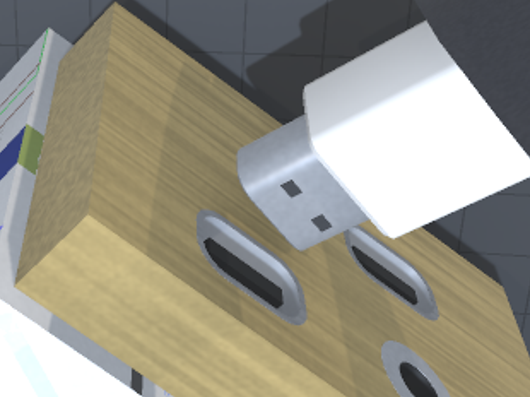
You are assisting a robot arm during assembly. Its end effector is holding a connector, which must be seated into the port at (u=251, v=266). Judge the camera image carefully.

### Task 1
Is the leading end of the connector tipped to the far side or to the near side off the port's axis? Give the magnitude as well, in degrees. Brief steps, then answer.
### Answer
If it were straight, the connector would be seen about 66° from end-on
It's seen about 70° from end-on
Its tail end leans 70 - 66 = 4° to the far side, so its leading end points to the near side
Answer: 4° to the near side
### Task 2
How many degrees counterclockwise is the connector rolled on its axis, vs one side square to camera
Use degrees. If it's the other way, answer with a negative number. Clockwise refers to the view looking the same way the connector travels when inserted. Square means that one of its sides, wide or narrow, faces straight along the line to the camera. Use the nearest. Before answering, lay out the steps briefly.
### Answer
Across its leading end, its midline runs from x=235, y=162 to x=301, y=237
Square to the camera, that would run from x=241, y=149 to x=298, y=253
So it's rolled about 36° counterclockwise
Answer: 36
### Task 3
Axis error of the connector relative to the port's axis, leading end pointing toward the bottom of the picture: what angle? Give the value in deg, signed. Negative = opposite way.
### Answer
-13
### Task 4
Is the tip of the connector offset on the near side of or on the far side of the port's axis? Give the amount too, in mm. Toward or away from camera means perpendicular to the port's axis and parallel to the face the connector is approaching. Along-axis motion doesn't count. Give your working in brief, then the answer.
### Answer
Leading end at x=269, y=200, port at x=251, y=266
Gap along the axis ≈ 3.2 mm
Pushed straight in, it lands at x=250, y=216
Its miss has a component of 31.5 px to the far side
Scale that way ≈ 3.99 px/mm
Offset = 31.5 / 3.99 = 7.9 mm
Answer: 7.9 mm to the far side
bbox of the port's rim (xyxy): [202, 216, 300, 317]
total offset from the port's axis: 8.8 mm
